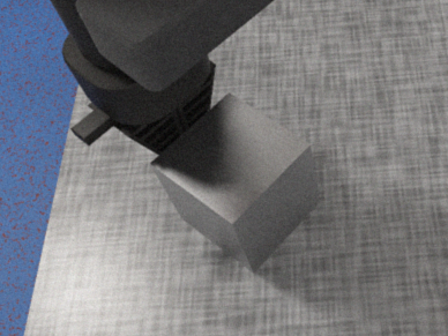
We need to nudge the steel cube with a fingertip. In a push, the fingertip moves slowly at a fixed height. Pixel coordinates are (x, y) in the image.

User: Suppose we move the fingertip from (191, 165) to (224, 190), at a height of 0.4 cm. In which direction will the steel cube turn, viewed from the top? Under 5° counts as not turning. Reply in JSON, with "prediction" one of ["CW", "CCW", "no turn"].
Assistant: {"prediction": "no turn"}
